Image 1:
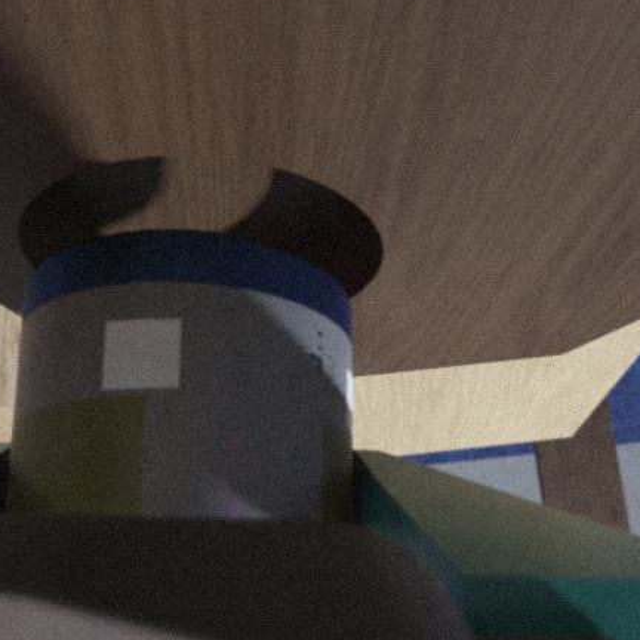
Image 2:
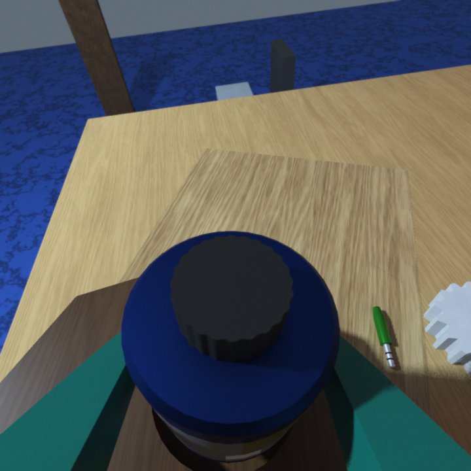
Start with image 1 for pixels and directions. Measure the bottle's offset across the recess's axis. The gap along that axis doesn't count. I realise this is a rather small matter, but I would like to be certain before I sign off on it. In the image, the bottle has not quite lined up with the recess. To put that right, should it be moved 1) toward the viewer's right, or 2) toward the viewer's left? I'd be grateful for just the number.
1

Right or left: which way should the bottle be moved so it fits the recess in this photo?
right

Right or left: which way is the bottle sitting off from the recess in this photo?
left
